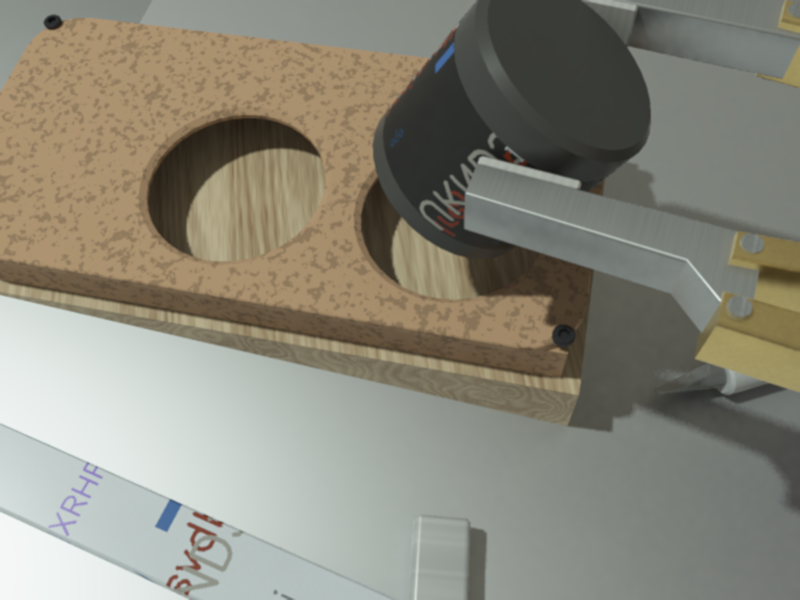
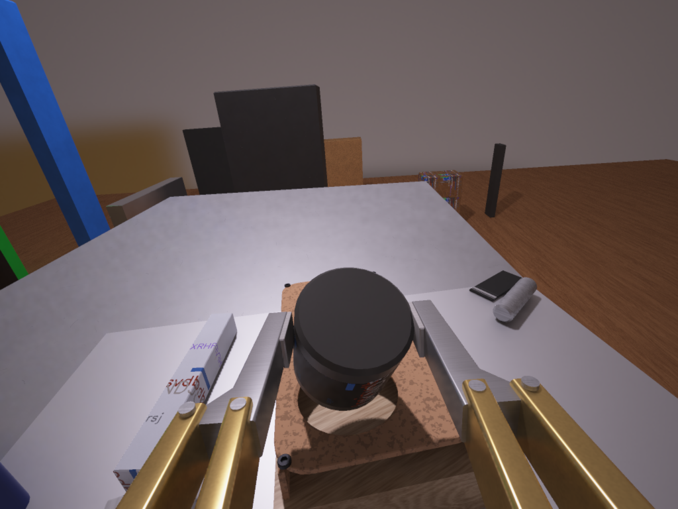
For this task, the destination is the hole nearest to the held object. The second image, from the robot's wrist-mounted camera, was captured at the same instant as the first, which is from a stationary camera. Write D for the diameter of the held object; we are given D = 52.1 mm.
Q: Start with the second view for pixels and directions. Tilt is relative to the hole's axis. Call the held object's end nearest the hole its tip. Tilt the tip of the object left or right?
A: Right

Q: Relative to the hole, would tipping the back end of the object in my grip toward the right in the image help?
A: No

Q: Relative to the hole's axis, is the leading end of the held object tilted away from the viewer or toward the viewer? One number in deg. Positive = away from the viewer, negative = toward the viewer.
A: +31

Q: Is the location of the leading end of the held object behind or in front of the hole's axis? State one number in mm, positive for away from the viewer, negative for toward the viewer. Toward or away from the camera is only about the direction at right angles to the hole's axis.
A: +0.3

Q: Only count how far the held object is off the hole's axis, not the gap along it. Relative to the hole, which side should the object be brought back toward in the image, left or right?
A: Right

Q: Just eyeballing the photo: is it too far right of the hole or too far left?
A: It's too far left.

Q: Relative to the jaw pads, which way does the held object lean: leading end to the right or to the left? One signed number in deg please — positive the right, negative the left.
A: -11
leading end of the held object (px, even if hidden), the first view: (451, 179)
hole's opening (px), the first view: (454, 213)
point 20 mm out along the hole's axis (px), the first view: (454, 173)
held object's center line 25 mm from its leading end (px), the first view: (503, 128)
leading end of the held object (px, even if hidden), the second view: (340, 360)
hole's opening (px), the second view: (347, 389)
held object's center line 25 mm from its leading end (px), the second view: (347, 340)
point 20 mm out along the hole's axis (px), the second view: (344, 360)
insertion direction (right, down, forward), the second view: [0.09, 0.94, 0.32]
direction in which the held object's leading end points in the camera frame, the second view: [-0.12, 0.65, 0.75]
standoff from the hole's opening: 19.7 mm
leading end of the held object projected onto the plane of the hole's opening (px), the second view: (343, 389)
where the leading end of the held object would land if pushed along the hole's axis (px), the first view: (451, 218)
